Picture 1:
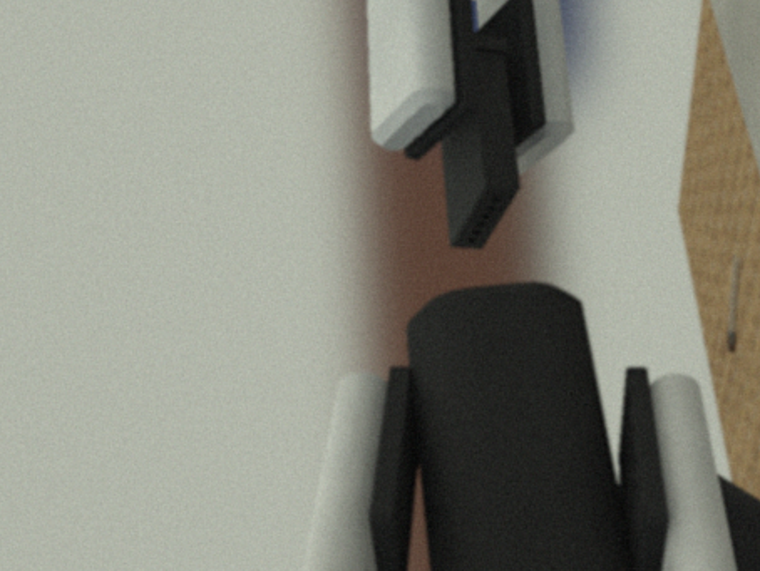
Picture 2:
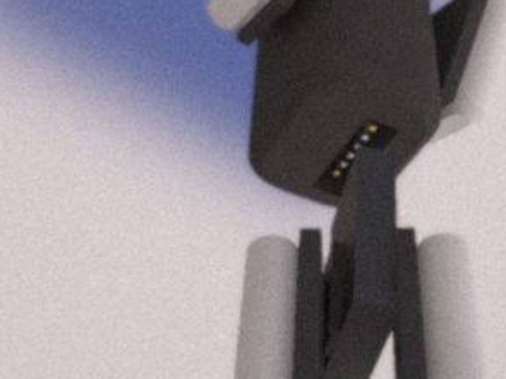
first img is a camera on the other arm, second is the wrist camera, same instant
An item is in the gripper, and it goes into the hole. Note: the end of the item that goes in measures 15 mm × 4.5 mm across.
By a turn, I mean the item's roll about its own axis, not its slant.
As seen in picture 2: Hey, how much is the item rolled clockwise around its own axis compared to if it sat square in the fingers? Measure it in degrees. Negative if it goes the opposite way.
14

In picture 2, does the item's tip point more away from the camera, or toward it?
Away

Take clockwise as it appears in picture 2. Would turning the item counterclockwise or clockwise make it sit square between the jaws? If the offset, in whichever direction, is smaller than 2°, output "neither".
Counterclockwise

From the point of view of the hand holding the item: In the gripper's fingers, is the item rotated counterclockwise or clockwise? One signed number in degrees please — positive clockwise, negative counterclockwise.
14
